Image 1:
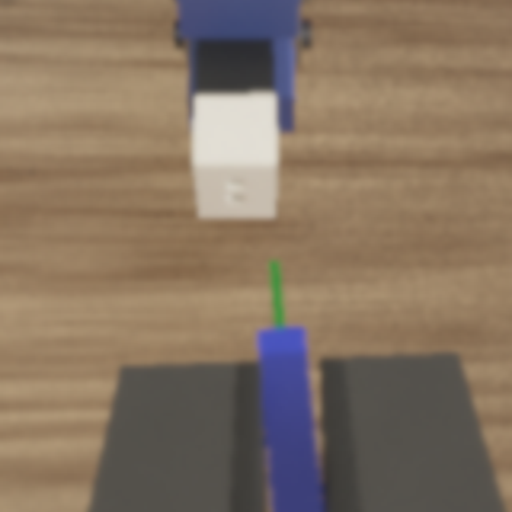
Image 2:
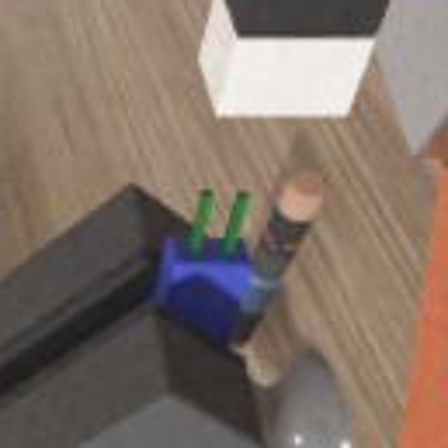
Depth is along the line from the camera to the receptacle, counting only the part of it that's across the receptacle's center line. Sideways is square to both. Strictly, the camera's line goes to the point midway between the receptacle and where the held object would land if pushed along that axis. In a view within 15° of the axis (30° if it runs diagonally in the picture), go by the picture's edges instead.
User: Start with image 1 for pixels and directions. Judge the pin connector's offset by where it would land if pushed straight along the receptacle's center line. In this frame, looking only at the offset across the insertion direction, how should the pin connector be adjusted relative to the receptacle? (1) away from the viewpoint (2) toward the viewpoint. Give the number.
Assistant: 1
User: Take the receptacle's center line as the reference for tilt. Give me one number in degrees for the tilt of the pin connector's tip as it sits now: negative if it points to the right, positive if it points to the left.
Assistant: +4°
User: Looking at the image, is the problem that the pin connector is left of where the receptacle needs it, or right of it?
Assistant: It's right of it.
